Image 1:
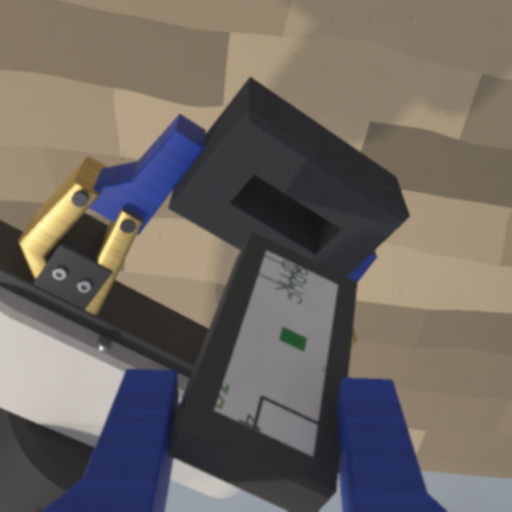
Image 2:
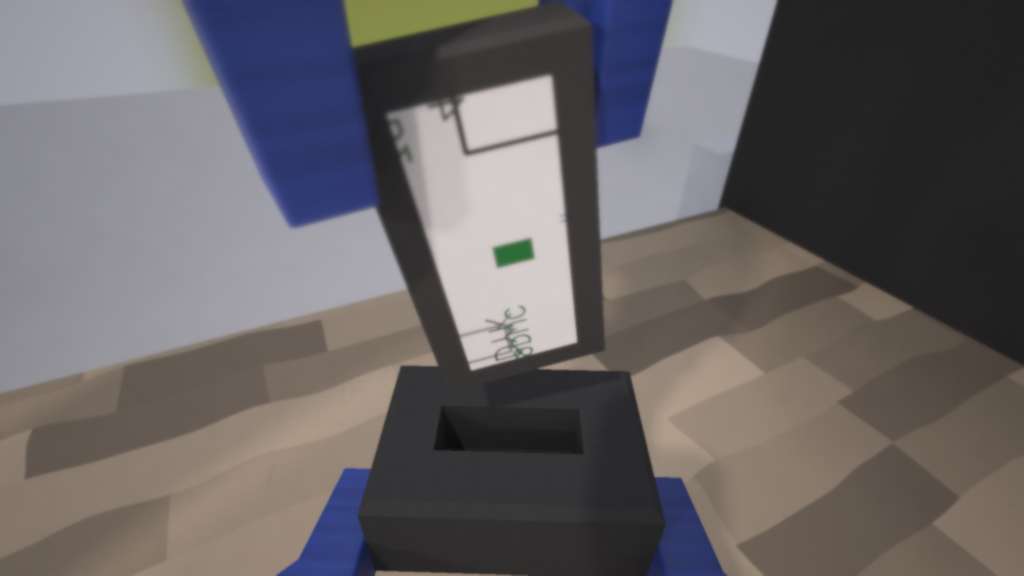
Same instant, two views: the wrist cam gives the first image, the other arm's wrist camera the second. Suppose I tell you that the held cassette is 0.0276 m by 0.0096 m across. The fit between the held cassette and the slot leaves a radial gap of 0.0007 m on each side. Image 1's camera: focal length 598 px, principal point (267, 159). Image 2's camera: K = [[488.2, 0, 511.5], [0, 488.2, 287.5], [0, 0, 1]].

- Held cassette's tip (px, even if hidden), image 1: (296, 268)
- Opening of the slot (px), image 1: (286, 216)
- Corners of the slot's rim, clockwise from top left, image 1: (254, 174), (341, 229), (315, 255), (229, 203)
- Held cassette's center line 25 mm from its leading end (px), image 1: (277, 346)
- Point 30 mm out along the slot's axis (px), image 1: (289, 294)
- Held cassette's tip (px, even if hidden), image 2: (522, 354)
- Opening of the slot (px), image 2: (509, 428)
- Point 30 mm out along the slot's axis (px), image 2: (511, 313)
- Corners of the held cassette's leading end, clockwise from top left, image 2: (449, 356), (584, 321), (598, 351), (454, 390)
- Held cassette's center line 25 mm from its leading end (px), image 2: (498, 242)
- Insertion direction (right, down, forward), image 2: [-0.01, 0.81, 0.59]
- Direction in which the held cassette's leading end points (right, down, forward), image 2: [0.15, 0.74, 0.66]
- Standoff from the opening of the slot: 20.1 mm
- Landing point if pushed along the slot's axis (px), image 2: (519, 426)
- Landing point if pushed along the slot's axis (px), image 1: (293, 218)

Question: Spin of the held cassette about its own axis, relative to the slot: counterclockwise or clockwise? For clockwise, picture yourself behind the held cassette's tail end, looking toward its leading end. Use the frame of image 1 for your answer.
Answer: Counterclockwise

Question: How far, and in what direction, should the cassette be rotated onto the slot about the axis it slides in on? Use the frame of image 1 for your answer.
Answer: 13 degrees clockwise

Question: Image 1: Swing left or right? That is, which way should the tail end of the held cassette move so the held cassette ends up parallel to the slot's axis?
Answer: Right

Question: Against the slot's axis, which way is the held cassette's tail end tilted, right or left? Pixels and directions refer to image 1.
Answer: Left

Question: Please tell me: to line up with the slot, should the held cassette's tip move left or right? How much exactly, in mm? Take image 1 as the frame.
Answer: 1.9 mm left

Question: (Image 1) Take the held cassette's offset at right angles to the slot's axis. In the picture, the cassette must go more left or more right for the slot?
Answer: More left

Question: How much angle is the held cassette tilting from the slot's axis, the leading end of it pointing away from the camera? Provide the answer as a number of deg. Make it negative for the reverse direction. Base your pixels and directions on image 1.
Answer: 1

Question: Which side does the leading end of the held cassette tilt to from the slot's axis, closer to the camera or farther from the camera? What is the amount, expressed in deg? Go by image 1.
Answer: 1 degree farther

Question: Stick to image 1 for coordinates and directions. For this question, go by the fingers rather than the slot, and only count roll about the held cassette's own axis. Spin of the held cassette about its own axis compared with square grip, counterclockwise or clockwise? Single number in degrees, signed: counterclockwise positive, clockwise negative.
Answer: -22

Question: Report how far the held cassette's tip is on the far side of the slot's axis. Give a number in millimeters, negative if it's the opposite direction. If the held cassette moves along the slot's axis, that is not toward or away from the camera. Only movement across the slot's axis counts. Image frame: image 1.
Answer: 0.9

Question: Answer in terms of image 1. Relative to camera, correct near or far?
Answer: Near

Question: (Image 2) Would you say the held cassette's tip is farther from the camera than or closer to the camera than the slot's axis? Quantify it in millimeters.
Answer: 0.6 mm farther
